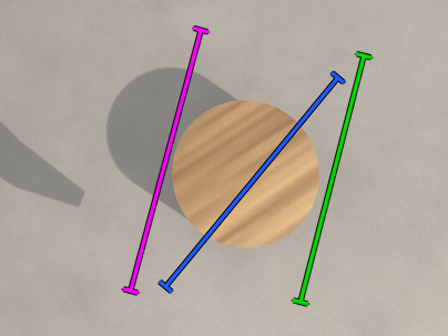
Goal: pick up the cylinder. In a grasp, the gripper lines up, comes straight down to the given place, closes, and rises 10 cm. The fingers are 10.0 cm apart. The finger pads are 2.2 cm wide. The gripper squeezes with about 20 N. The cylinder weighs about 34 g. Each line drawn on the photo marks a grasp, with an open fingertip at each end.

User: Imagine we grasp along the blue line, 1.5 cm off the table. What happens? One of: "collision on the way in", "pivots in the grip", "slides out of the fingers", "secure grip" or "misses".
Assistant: secure grip
